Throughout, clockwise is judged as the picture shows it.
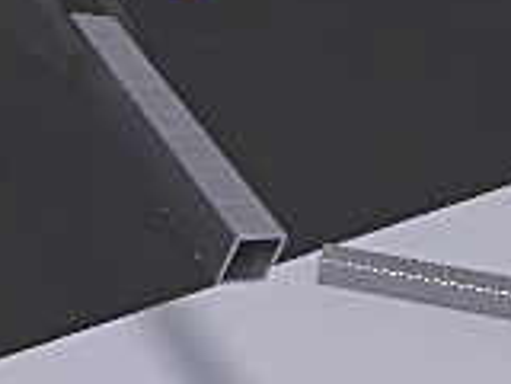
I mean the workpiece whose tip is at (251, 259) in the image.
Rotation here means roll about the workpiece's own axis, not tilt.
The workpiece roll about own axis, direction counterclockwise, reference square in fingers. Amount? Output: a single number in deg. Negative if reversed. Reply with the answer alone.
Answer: 0.0

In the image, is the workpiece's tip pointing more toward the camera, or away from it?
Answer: Toward
